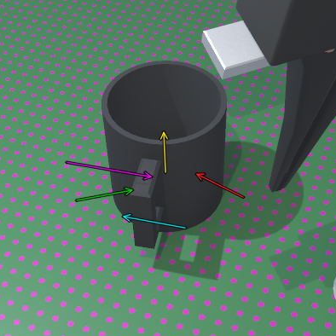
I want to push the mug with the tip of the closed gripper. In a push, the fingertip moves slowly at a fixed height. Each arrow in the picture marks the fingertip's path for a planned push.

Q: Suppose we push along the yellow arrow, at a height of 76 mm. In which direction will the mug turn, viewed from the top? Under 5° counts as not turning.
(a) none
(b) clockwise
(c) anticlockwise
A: a

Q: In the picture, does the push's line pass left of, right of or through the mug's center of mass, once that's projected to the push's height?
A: Through it
